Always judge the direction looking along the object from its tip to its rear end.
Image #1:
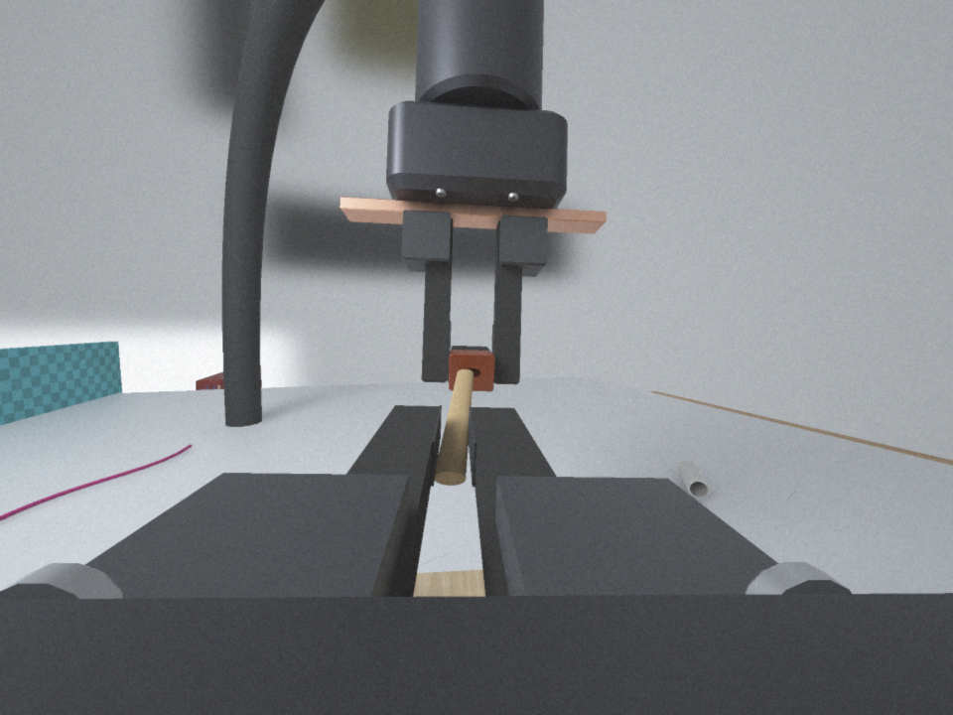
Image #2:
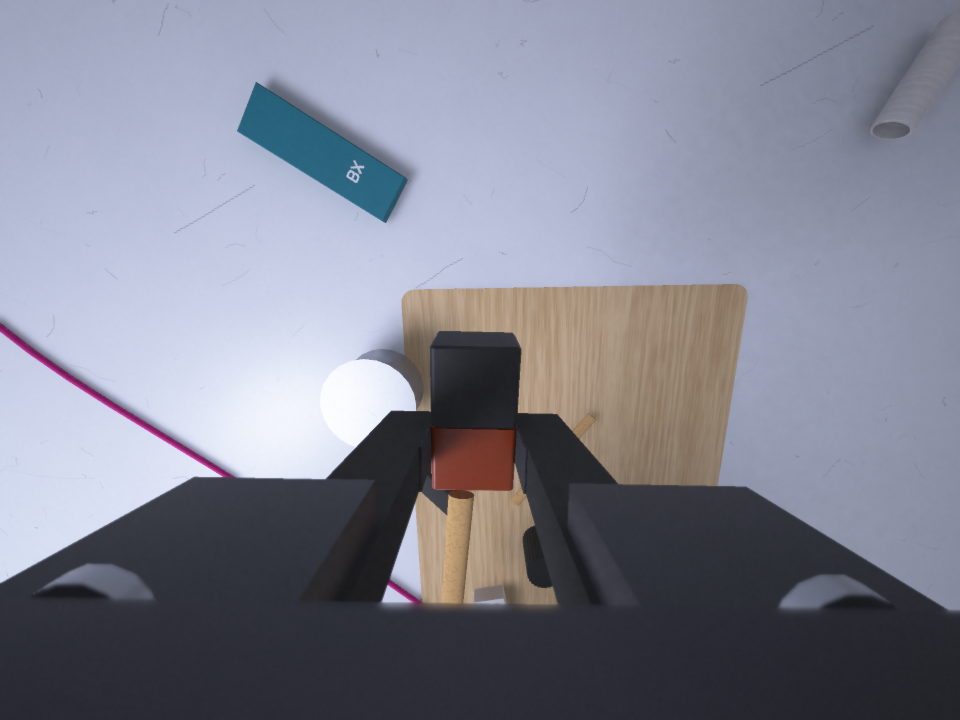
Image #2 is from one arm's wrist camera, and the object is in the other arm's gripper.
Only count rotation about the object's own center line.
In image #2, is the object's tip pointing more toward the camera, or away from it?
toward
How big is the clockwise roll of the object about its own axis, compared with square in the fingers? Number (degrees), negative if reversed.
0
